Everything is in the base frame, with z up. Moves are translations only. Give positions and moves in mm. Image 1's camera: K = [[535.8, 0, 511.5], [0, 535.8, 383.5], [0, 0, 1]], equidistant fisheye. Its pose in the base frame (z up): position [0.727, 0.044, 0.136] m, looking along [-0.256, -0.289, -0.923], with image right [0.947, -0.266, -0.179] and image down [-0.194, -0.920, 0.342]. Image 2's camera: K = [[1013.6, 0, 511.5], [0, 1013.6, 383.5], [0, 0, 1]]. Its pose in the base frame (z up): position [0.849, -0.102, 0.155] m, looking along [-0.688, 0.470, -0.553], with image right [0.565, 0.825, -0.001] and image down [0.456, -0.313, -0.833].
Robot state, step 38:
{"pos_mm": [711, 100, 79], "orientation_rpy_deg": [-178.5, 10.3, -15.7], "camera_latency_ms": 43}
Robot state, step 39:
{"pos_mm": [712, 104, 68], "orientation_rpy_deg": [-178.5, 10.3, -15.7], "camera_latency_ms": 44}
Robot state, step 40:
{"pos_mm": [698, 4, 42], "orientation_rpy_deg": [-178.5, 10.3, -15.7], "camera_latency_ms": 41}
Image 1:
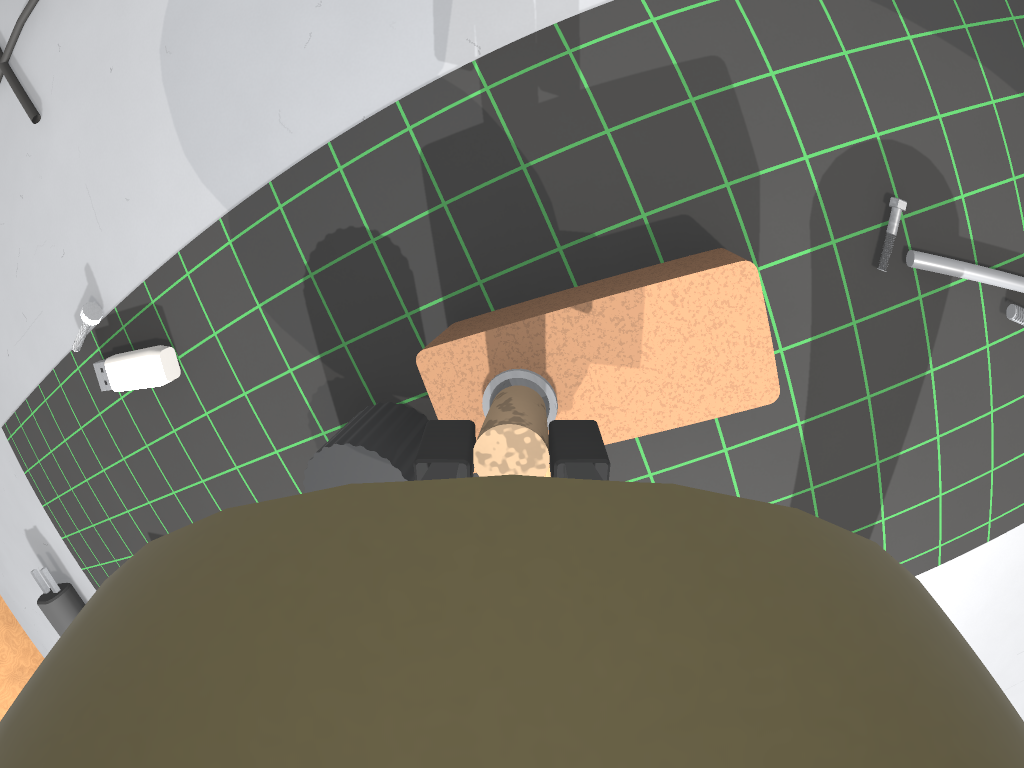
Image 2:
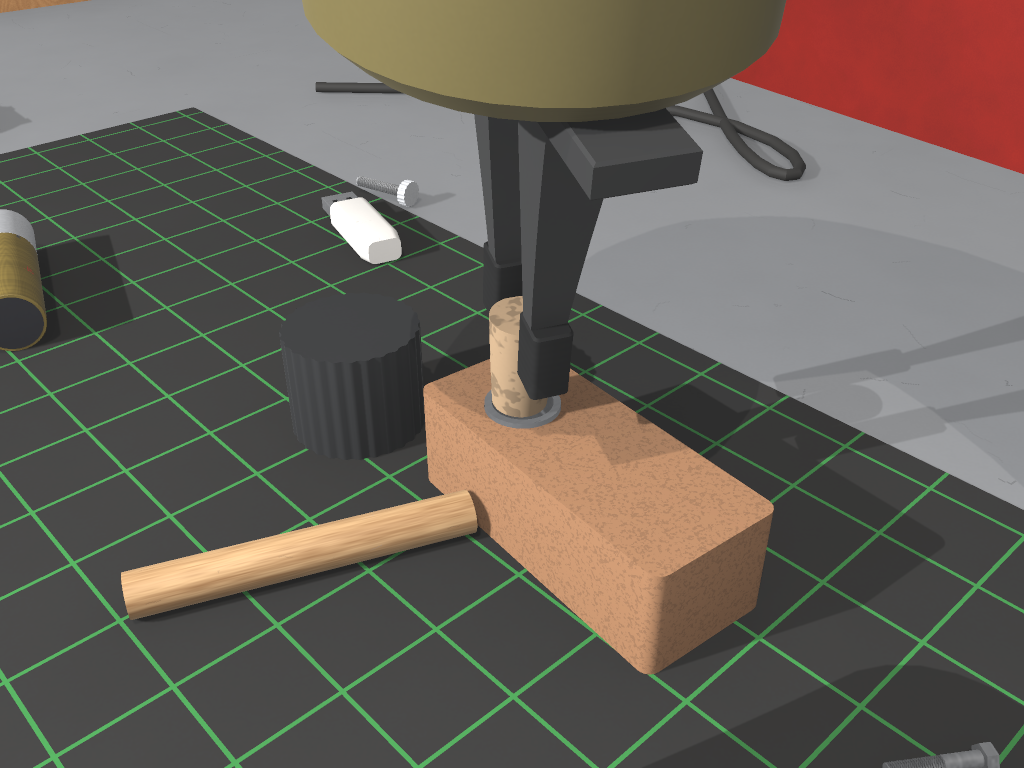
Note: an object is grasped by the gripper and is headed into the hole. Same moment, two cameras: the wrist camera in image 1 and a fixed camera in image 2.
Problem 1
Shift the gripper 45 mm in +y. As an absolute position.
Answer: [698, 49, 42]
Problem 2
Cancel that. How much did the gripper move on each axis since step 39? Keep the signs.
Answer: [-14, -100, -26]
